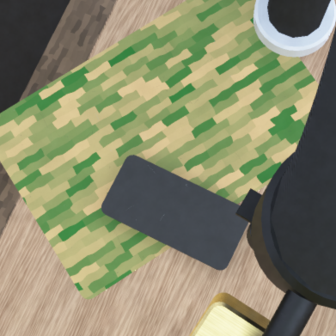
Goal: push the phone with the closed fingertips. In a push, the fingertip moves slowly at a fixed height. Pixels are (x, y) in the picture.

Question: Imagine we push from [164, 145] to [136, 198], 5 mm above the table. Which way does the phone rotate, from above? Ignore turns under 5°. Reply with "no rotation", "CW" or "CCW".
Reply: CCW
